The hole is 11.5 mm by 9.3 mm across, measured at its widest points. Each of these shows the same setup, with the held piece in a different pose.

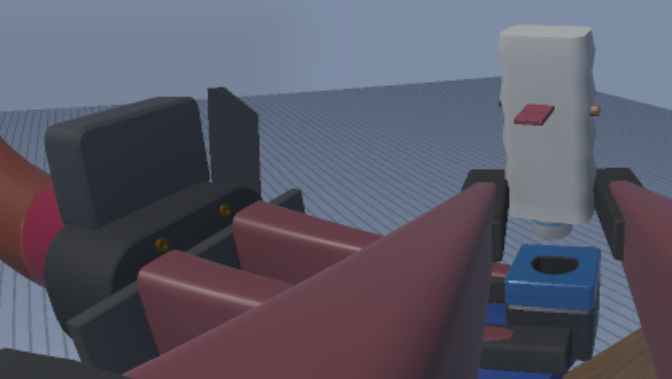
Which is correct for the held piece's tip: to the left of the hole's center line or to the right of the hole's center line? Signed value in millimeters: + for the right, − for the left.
-0.6
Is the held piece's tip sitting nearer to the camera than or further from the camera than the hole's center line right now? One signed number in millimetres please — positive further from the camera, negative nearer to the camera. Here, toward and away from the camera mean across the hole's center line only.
-3.0
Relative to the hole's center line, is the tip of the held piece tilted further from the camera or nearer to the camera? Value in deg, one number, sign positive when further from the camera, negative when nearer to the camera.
8

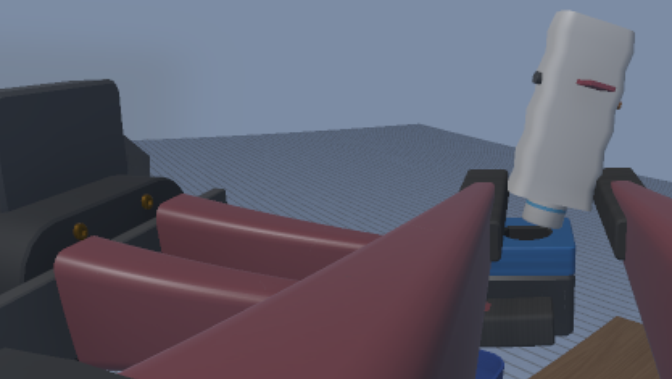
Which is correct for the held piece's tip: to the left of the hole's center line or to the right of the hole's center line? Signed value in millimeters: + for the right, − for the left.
3.5
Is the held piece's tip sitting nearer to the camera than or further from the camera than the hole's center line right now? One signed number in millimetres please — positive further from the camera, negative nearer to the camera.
-0.1
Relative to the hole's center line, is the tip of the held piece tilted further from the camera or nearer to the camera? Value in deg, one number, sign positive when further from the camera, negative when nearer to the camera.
-8
